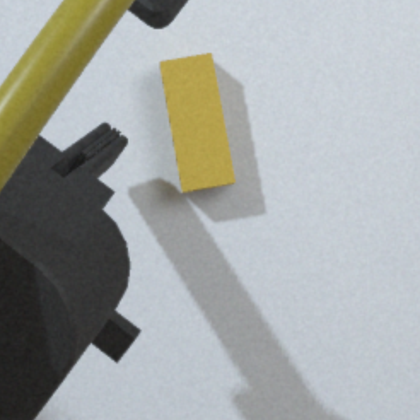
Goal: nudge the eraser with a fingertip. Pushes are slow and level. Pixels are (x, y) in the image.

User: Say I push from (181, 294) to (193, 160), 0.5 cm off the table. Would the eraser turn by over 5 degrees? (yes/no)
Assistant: no
